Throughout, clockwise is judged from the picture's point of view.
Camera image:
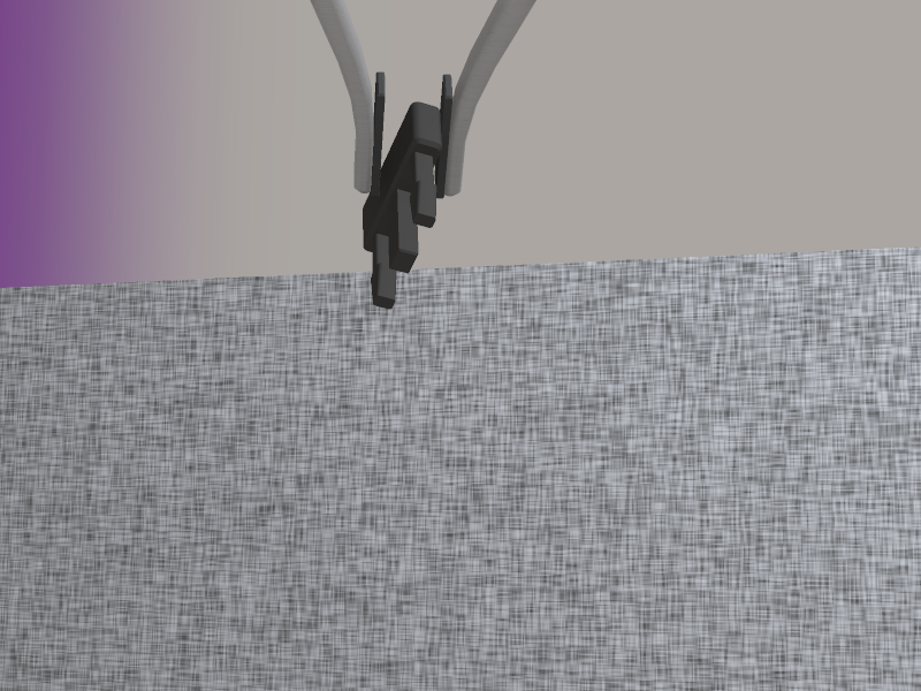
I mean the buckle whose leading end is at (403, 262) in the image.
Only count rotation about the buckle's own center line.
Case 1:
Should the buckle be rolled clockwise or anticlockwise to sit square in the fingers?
anticlockwise
